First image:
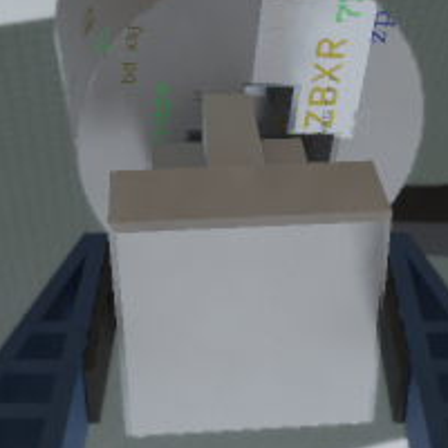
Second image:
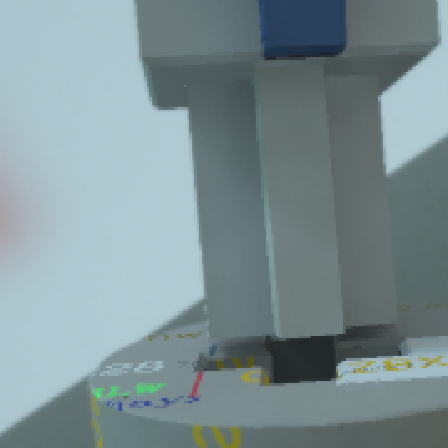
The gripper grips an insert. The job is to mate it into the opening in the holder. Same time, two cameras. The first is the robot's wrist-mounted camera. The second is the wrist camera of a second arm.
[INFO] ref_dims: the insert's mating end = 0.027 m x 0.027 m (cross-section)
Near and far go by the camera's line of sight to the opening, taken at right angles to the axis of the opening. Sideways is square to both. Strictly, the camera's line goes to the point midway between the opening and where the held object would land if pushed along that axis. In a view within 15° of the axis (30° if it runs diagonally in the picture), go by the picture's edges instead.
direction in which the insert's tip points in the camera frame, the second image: [0.08, 1.00, 0.06]
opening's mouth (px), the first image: (261, 156)
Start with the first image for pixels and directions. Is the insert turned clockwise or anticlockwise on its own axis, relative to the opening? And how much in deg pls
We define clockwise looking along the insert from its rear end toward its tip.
7 deg anticlockwise
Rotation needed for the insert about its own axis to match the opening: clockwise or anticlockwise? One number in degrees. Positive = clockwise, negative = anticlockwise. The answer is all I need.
7
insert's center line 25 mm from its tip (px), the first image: (237, 234)
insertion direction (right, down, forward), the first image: [-0.22, -0.55, 0.80]
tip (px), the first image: (226, 161)
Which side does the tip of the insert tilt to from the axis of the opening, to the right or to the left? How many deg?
7 deg right
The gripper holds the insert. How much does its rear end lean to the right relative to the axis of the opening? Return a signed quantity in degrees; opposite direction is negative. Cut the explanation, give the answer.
-7
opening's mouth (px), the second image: (302, 353)
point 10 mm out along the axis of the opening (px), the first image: (274, 183)
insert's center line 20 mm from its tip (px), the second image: (289, 191)
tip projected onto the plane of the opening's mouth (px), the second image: (302, 341)
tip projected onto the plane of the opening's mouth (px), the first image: (224, 156)
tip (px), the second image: (301, 328)
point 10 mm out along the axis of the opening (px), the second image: (297, 283)
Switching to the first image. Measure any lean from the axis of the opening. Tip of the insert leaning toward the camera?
No
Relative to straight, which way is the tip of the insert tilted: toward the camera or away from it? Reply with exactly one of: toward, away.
away
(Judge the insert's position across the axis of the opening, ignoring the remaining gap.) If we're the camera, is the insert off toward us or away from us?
toward us
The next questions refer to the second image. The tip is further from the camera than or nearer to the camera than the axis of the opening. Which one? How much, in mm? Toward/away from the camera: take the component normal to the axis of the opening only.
7.1 mm further
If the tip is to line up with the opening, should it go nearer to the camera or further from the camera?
nearer
